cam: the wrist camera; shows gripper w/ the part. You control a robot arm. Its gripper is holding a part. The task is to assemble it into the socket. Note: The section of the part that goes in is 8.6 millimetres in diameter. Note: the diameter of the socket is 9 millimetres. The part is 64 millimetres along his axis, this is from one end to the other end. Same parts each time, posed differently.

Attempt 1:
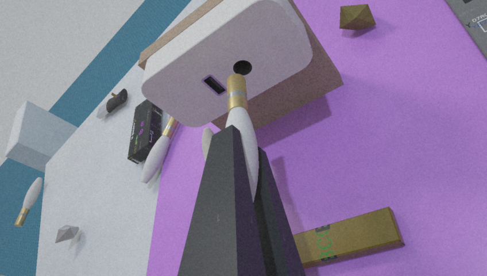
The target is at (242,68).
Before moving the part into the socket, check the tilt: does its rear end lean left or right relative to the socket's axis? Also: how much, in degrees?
0.0 degrees

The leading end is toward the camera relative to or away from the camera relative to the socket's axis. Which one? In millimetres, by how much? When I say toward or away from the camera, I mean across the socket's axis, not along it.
Toward, 2.2 mm

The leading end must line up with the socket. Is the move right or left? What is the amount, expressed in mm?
Right, 3.5 mm
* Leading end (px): (236,80)

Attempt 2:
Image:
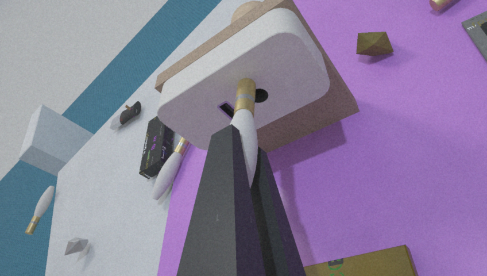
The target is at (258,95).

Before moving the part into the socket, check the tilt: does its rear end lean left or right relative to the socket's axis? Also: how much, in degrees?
Left, 4.5 degrees

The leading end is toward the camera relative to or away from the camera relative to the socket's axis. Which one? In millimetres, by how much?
Toward, 8.0 mm

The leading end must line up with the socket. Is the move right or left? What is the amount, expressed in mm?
Right, 5.5 mm
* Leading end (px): (246,85)
